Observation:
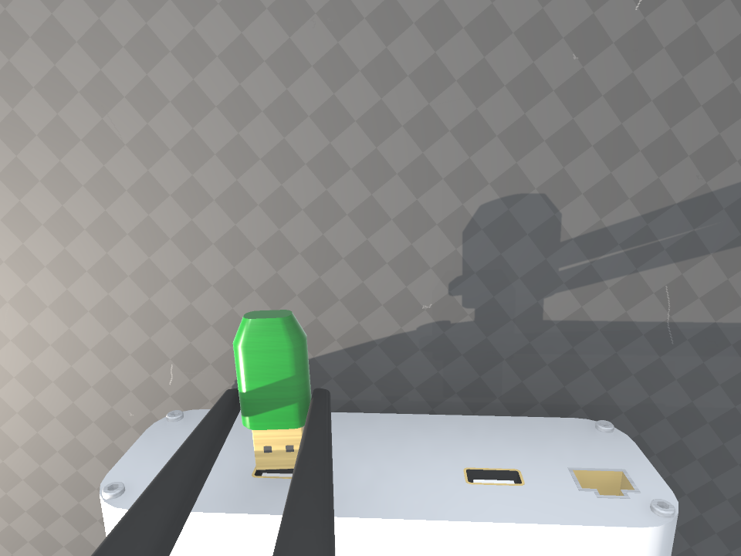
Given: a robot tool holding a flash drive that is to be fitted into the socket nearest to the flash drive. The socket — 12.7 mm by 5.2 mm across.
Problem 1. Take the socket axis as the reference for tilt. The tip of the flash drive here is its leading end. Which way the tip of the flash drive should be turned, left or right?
It should be turned to the left.
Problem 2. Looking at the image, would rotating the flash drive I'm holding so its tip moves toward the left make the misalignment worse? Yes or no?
No
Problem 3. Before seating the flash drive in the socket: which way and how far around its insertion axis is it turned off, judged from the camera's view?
counterclockwise 3.2°
